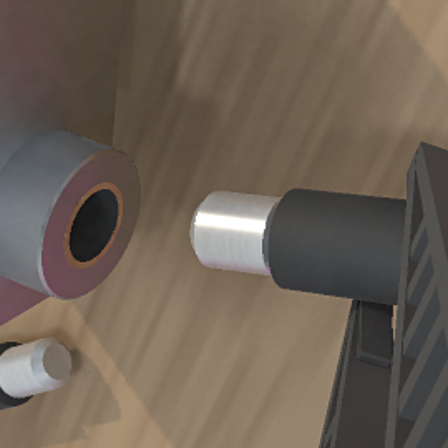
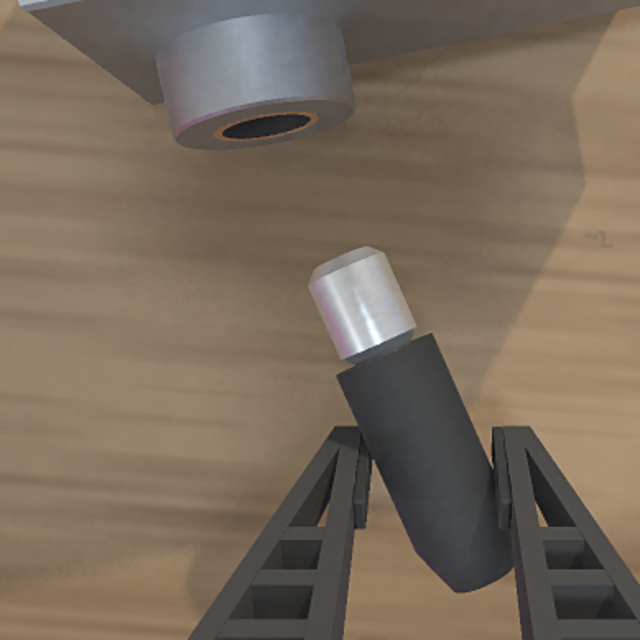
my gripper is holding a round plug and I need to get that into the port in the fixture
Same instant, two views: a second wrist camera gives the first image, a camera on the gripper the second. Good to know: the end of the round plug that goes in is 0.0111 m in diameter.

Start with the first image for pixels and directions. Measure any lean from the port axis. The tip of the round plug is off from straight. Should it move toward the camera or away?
toward

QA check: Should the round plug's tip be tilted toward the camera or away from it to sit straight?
The tip should be tilted 6° toward the camera.

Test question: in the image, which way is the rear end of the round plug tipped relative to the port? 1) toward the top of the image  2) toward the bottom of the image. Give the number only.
1

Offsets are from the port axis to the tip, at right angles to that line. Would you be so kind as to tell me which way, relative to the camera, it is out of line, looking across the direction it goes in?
Toward the camera

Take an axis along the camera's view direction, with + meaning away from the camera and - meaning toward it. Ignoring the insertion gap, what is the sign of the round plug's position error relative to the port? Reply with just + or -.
-

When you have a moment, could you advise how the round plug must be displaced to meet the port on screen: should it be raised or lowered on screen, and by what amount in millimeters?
Lowered, 5.3 mm

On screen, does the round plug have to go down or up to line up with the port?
Down

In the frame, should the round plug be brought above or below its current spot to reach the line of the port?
Below
